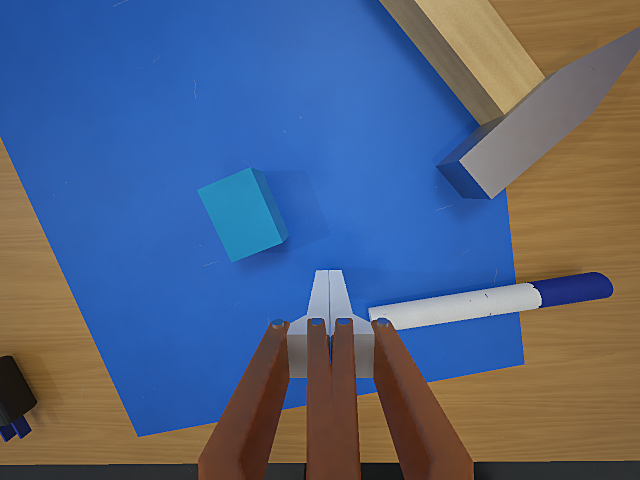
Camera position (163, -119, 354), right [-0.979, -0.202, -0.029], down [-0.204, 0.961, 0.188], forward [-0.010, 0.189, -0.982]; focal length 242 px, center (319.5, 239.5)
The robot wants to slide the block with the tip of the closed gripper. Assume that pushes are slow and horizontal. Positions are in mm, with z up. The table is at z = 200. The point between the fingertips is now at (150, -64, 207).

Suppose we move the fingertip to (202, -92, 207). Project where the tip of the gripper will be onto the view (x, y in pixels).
(256, 224)

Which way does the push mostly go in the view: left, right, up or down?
left

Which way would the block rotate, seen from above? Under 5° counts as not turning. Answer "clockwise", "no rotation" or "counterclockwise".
no rotation

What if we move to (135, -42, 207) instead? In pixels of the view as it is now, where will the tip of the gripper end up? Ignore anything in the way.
(344, 319)
